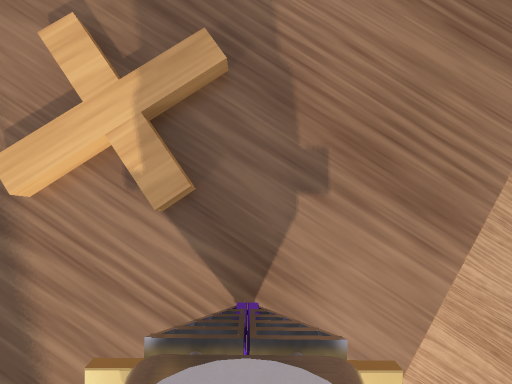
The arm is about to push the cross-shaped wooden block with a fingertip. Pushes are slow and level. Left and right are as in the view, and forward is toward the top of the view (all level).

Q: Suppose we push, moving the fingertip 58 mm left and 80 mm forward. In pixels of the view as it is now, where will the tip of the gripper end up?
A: (144, 167)

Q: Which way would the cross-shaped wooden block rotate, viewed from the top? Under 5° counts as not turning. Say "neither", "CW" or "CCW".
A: neither
